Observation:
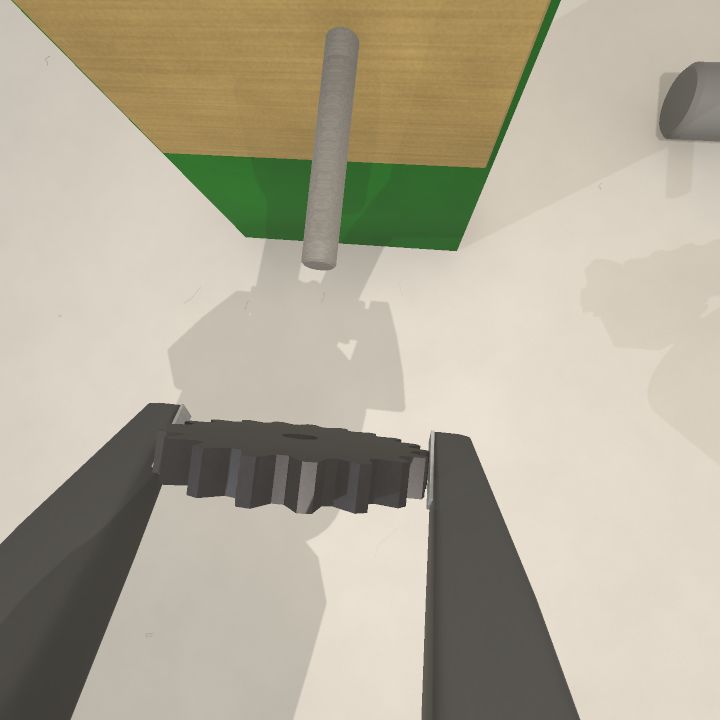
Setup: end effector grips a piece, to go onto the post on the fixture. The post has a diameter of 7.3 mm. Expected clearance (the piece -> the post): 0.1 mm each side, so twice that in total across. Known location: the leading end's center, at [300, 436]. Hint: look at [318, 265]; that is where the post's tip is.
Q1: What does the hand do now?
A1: It's lined up and straight, so slide it straight on.
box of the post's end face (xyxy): [303, 261, 333, 270]
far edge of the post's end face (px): [318, 270]
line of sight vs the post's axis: 74.1 degrees
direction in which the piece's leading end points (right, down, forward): [0.11, -0.99, 0.05]
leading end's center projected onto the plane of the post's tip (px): [318, 266]
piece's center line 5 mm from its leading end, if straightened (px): [297, 461]
